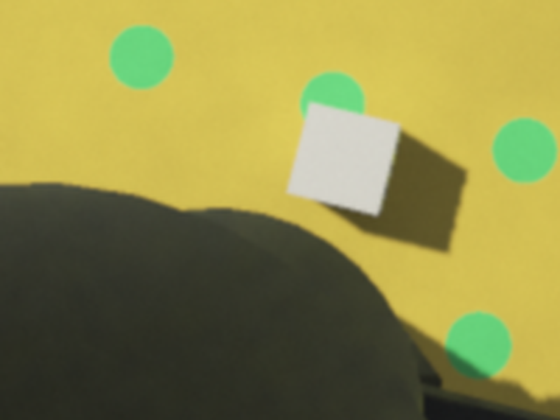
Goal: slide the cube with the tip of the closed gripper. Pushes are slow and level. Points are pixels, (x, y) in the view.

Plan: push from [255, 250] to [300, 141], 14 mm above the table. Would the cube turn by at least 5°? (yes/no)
yes
